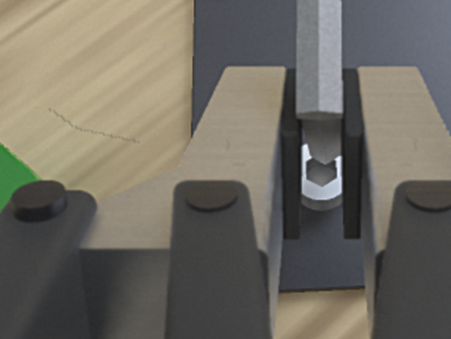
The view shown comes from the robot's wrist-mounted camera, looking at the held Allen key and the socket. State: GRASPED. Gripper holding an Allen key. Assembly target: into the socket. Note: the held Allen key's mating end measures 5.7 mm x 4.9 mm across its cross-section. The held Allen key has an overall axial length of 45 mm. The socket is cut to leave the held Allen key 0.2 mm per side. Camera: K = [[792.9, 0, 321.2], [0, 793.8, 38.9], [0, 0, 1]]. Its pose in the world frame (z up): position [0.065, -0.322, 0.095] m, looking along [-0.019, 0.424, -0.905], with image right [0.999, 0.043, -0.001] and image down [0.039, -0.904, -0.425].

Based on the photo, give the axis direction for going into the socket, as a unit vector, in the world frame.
[0.00, 0.00, -1.00]

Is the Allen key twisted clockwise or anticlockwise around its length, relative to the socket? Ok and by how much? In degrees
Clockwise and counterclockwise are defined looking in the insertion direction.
clockwise, 3°

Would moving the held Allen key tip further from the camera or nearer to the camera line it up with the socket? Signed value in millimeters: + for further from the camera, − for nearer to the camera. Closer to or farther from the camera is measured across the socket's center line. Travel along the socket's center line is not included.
-1.2

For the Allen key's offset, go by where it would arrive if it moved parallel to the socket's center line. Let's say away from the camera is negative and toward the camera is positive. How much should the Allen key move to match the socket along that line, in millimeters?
+1.2 mm

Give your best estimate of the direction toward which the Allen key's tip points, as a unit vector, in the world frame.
[0.01, 0.15, -0.99]

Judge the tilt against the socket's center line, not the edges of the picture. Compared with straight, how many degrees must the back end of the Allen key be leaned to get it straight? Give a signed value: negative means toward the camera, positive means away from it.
+9°

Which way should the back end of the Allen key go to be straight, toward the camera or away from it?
Away from the camera, by 9°.

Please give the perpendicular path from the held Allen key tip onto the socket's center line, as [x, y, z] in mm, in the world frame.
[-0.6, -1.3, 0.0]

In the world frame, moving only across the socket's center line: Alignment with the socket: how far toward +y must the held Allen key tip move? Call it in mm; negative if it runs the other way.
-1.3

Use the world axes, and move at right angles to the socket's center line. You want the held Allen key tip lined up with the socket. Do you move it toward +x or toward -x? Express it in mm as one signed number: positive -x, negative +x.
0.6
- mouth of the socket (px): [321, 169]
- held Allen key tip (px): [325, 147]
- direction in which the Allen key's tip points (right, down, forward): [0.02, 0.28, 0.96]
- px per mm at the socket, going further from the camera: 5.7
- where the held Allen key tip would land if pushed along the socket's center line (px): [325, 162]
